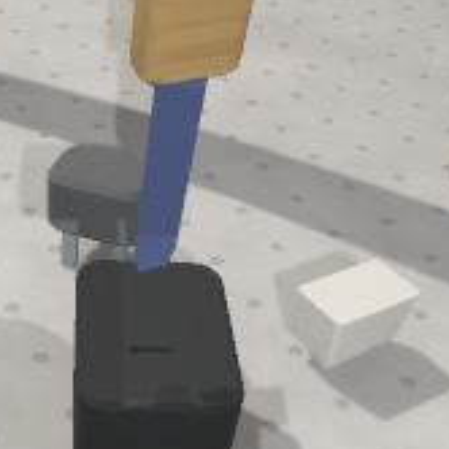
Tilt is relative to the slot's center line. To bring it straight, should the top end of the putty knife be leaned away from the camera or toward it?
Lean it 14 degrees away from the camera.

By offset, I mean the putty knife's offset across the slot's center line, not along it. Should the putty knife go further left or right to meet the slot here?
right

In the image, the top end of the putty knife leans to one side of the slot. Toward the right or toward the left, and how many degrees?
Toward the right, 2°

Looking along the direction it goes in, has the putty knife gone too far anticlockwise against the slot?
Yes

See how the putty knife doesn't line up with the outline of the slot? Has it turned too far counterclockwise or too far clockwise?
counterclockwise

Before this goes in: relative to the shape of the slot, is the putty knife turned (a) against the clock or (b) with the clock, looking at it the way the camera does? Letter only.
a
